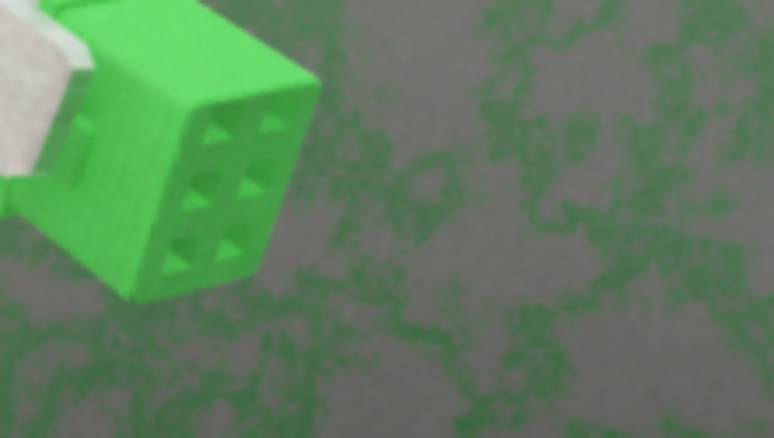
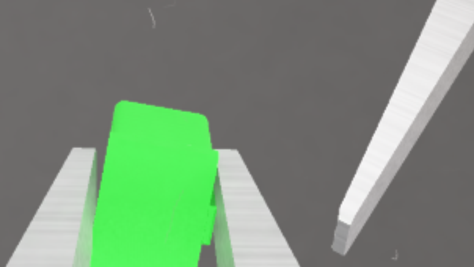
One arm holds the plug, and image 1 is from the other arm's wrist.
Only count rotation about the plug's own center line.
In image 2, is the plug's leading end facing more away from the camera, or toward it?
away
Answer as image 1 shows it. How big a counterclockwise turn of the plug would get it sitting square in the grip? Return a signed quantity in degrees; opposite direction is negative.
-10
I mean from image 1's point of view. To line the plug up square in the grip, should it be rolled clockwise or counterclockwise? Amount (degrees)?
10° clockwise
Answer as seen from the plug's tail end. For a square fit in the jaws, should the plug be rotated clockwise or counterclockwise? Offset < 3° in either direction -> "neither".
counterclockwise
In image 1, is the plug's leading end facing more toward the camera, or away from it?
toward
